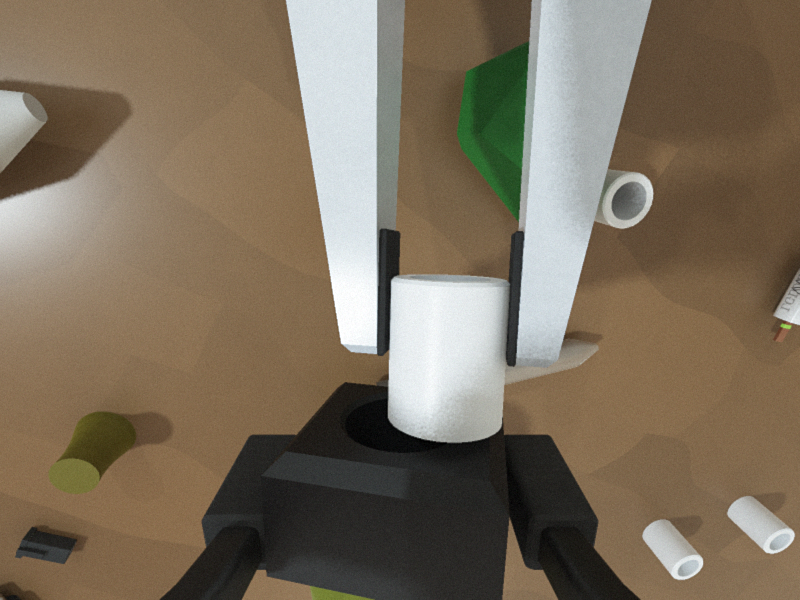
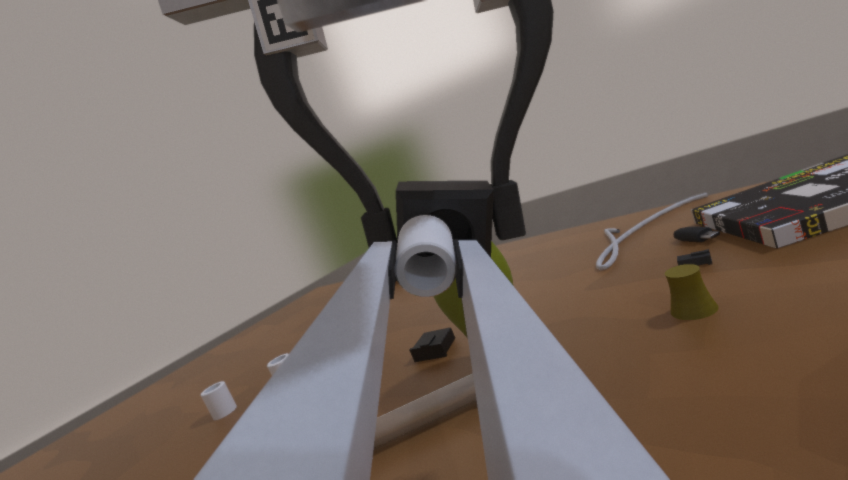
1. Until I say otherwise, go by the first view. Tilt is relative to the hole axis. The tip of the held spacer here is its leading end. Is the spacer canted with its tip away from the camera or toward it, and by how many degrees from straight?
Tip toward the camera, 4.8°
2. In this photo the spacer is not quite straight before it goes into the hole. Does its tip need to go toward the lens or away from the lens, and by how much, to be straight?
Away from the lens, 4.8°
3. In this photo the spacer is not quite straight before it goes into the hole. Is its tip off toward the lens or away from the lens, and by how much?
Toward the lens, 4.8°
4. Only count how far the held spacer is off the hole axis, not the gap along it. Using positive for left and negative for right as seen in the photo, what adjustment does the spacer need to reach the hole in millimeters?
+6 mm
